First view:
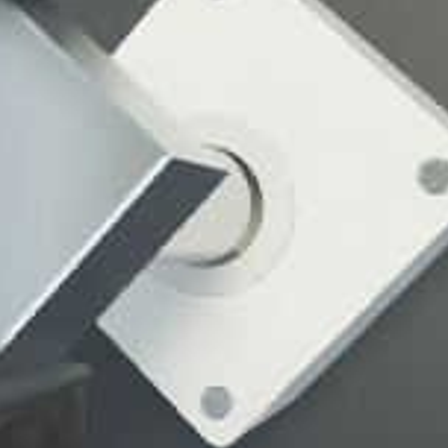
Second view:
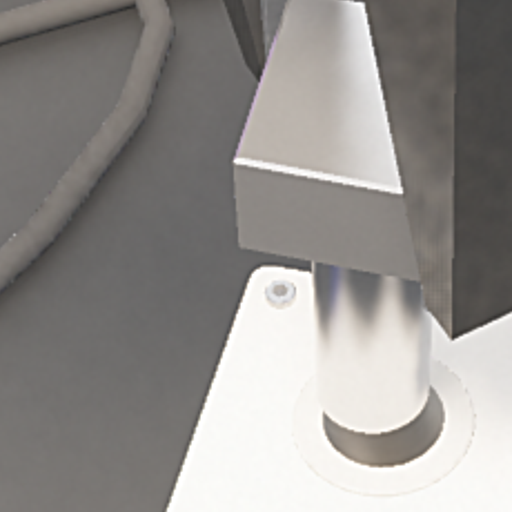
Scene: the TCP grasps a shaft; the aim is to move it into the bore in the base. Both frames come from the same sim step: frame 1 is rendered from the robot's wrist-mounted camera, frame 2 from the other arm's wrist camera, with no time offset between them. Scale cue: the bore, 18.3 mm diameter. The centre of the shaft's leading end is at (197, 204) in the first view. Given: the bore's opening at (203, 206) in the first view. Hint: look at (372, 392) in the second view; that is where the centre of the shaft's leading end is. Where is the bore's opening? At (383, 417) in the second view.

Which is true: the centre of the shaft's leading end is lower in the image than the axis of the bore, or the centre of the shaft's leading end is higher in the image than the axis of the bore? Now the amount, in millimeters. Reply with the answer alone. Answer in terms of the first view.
0 mm
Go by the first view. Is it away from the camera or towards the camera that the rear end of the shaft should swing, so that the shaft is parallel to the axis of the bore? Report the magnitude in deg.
0°
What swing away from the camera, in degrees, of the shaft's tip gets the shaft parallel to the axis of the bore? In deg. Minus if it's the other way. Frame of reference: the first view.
0
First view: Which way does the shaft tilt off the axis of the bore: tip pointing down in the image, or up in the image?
Down
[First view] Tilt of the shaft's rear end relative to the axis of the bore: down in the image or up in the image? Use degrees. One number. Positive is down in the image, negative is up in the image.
-4
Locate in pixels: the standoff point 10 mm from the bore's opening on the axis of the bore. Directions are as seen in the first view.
(180, 207)
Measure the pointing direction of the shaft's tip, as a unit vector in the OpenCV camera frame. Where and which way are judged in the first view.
[0.41, 0.07, 0.91]
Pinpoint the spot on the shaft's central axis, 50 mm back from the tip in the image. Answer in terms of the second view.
(374, 173)
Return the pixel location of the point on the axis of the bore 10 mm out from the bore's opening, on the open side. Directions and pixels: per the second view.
(381, 376)
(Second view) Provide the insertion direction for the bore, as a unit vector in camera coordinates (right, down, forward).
[0.03, 0.57, 0.82]
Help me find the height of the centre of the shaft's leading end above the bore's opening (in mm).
8 mm
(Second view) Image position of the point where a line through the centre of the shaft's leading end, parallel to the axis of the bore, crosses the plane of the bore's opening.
(373, 424)
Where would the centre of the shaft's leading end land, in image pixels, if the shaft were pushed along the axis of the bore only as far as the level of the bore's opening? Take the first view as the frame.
(215, 203)
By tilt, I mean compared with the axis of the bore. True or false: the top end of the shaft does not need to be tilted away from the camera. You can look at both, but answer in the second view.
False
